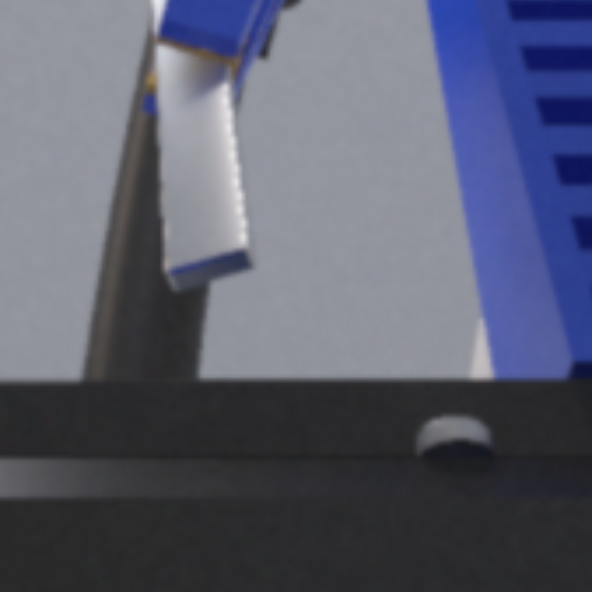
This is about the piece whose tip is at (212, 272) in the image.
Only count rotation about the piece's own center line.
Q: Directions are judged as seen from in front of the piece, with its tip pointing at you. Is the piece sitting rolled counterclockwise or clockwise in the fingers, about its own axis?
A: Counterclockwise
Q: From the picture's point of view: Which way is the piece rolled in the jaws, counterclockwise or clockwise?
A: Counterclockwise
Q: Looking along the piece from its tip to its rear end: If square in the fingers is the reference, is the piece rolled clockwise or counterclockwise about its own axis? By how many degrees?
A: 27° counterclockwise
